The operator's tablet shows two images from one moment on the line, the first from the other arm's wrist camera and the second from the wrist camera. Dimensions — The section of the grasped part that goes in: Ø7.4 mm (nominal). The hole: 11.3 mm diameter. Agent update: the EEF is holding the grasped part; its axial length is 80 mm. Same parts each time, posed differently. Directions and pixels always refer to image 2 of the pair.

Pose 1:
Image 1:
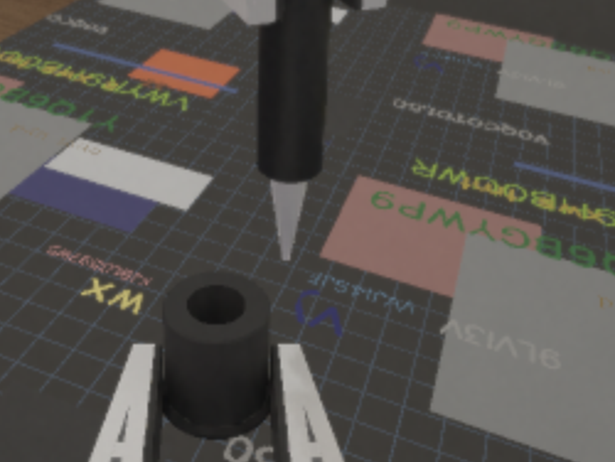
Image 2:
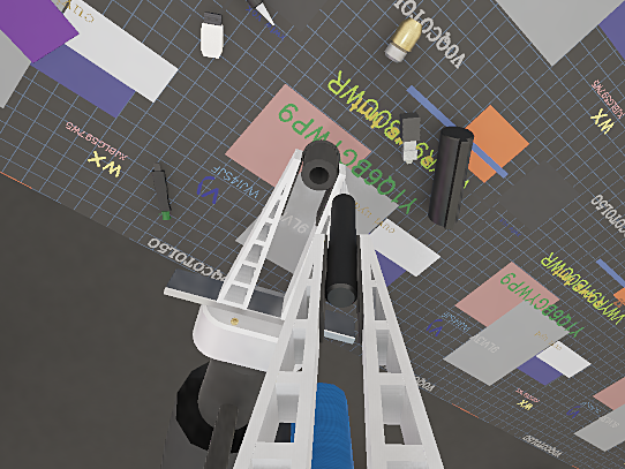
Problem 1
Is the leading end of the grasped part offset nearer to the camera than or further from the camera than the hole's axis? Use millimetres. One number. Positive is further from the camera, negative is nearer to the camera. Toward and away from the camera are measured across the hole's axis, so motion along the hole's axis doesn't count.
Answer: -1.3

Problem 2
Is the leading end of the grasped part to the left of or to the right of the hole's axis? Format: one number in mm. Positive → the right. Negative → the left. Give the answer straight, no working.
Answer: 14.1

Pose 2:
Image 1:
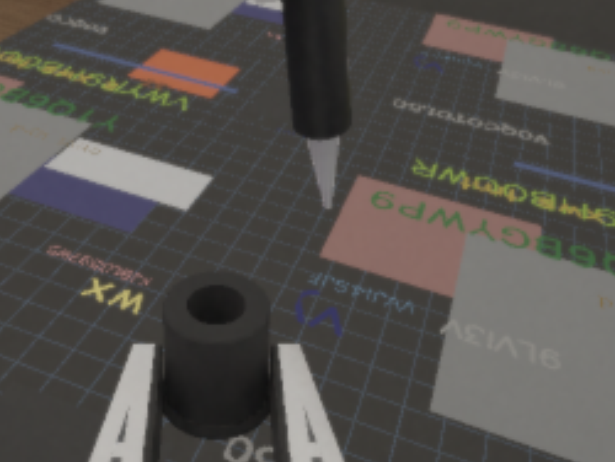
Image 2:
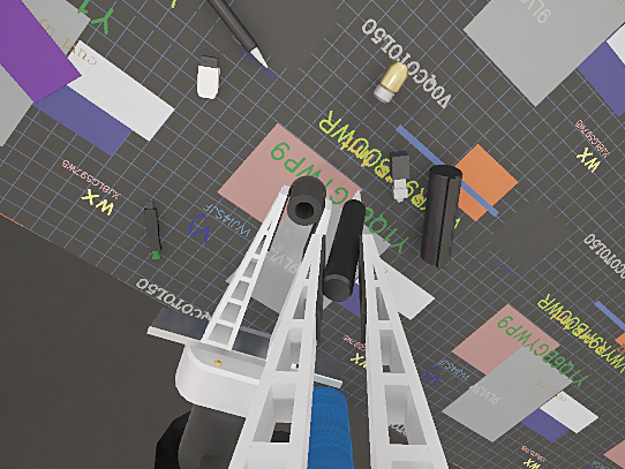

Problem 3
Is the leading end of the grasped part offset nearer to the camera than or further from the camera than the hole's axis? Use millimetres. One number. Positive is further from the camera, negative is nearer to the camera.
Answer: -17.3

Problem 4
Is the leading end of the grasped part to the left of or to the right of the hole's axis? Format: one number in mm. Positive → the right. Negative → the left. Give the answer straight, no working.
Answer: 29.6

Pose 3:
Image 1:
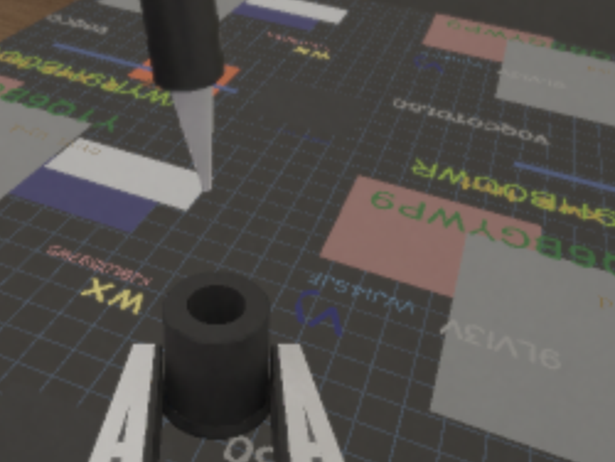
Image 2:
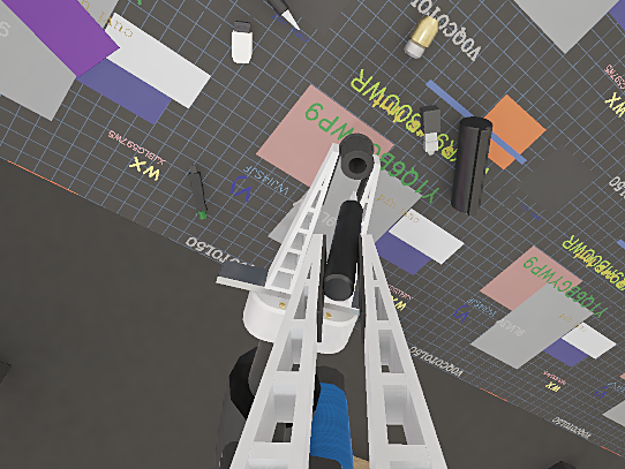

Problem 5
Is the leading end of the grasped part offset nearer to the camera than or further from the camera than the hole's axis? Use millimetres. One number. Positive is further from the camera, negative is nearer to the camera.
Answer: 1.5

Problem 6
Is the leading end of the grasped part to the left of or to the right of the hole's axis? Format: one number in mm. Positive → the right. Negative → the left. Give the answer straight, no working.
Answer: -2.3

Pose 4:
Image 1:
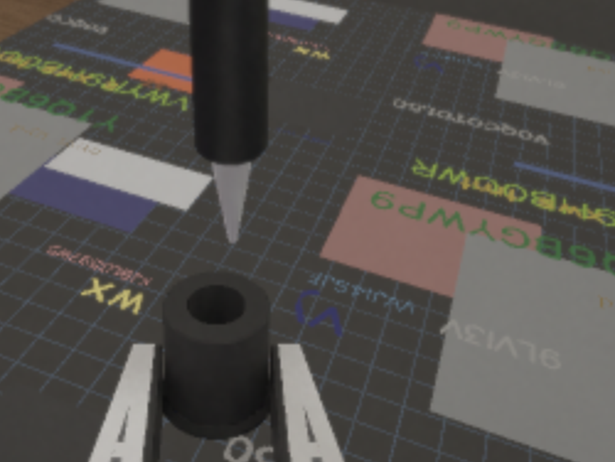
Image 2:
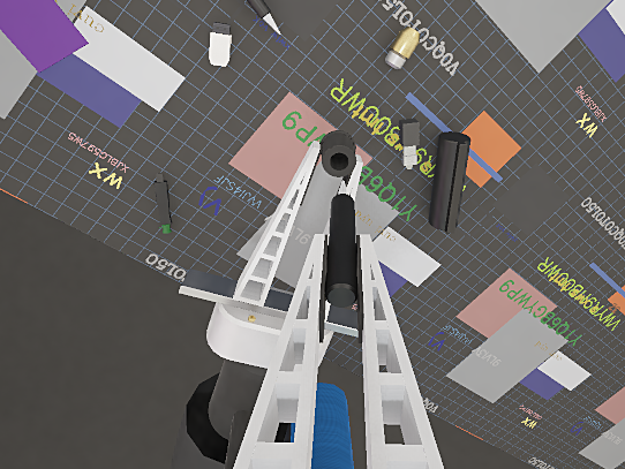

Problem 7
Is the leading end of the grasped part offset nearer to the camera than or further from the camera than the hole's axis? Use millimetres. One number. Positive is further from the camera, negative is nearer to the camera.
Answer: 4.4

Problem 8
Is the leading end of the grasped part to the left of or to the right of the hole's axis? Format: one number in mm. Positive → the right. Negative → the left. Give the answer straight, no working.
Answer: 1.0

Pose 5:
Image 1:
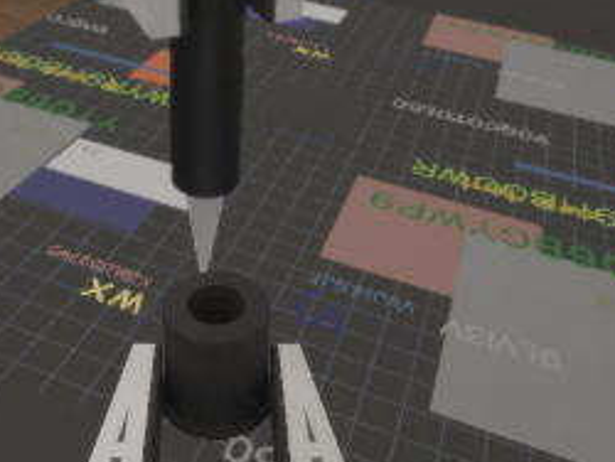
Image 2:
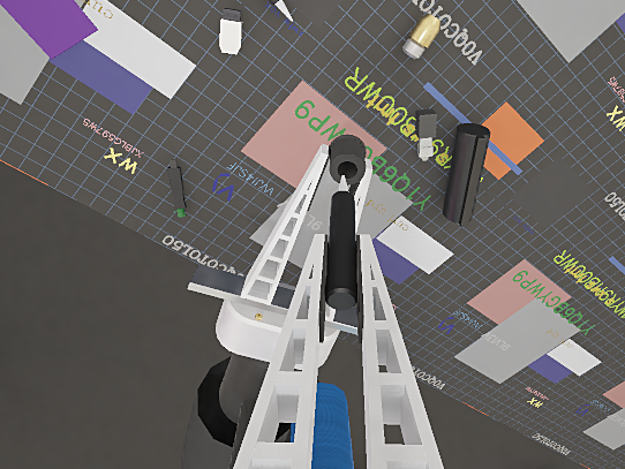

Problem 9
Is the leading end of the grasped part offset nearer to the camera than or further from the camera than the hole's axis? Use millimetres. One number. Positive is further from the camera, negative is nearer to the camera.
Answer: -0.8

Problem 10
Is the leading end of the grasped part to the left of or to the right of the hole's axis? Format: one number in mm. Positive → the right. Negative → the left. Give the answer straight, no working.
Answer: -2.3
